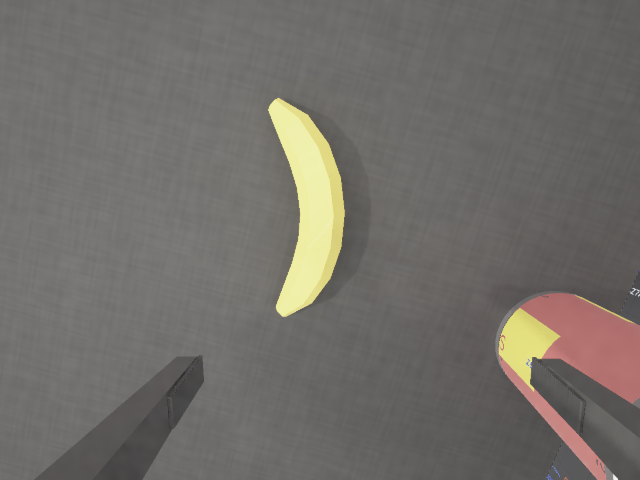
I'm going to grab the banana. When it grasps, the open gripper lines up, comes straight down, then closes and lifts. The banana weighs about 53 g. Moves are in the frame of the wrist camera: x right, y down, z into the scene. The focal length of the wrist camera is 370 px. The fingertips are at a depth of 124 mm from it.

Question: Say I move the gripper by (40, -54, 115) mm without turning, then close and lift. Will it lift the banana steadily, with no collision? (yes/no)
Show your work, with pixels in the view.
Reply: Open fingertips: (319, 223) and (490, 222)
Their height above the table: 6 mm
Way in: a finger hits the banana at (318, 219).
Answer: no
